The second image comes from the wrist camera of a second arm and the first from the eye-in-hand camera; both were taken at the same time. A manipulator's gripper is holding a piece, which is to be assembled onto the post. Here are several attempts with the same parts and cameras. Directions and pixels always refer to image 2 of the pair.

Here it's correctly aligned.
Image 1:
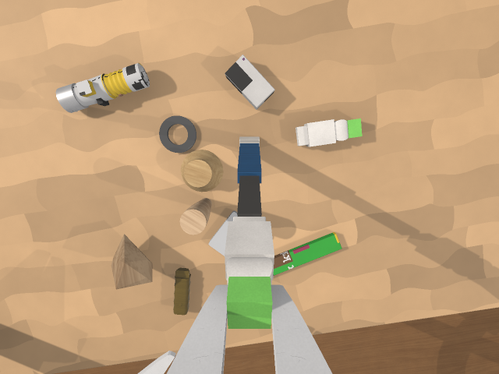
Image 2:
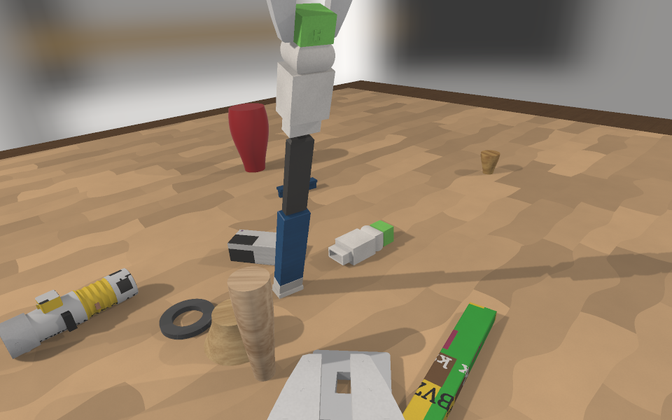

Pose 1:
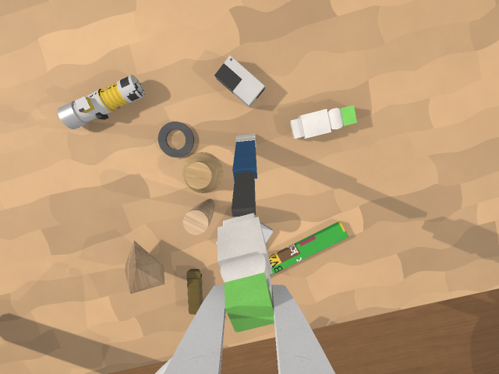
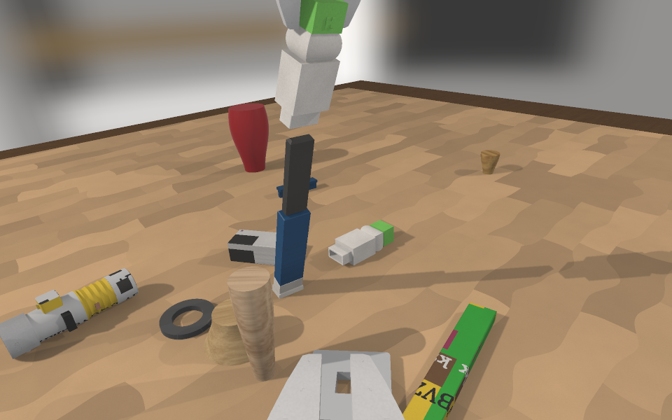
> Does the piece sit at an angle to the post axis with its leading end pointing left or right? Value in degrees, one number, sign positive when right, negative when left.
-5

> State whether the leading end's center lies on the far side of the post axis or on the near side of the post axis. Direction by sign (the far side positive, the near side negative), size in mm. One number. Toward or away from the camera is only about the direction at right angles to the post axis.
-1.0
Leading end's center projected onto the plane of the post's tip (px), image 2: (297, 137)

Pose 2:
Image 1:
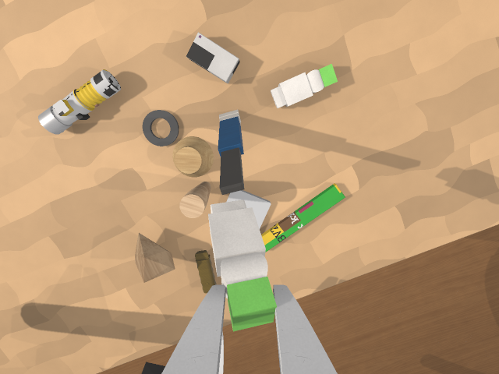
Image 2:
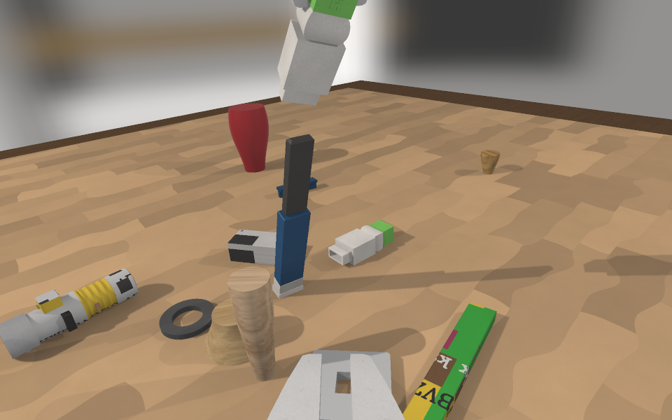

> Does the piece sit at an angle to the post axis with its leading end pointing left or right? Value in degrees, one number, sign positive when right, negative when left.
-12

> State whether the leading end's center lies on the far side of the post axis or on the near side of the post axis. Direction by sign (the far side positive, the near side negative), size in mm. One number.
2.2
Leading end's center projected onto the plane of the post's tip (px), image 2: (294, 134)

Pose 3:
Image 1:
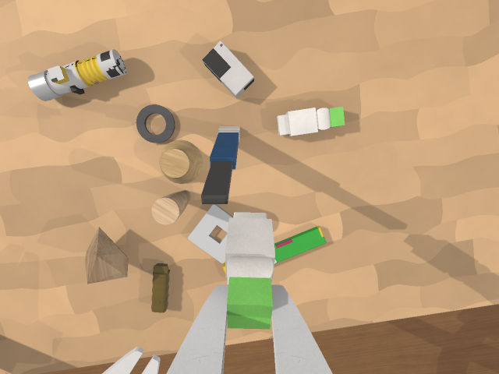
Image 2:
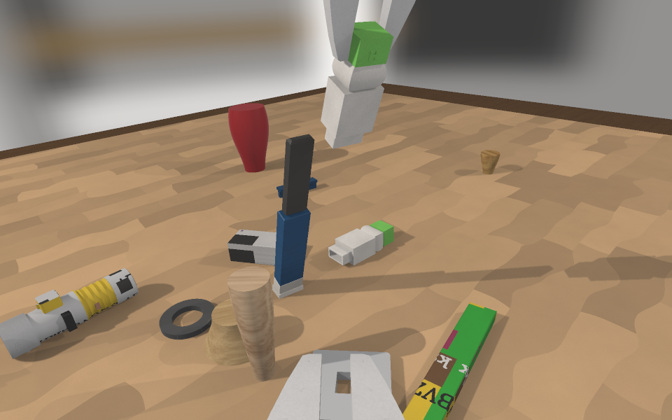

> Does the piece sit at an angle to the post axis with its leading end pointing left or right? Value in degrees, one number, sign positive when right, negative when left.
-2

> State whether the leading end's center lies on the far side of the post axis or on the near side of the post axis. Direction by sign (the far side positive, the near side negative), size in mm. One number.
1.8
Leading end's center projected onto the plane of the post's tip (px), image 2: (342, 141)

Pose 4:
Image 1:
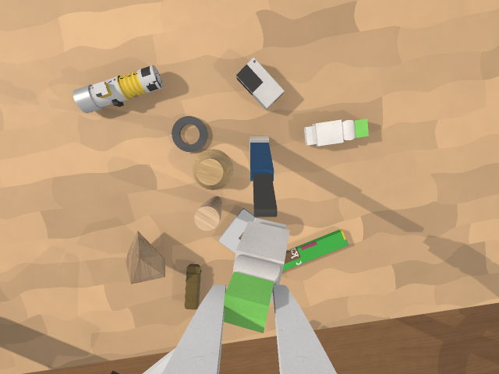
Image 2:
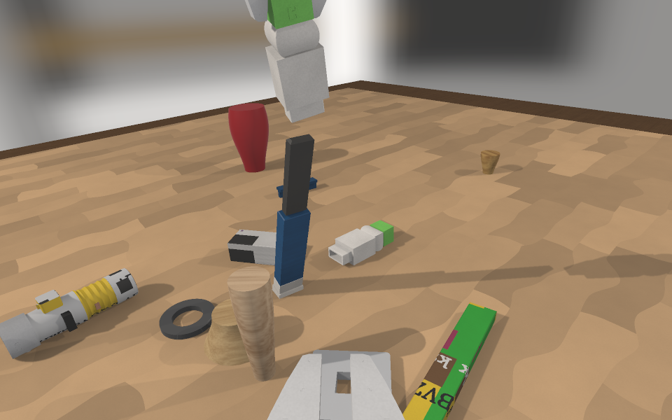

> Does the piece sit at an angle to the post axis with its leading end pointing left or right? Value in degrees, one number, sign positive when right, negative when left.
13

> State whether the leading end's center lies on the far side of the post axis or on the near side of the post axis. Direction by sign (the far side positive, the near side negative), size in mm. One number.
1.1
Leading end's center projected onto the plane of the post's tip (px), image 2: (303, 136)
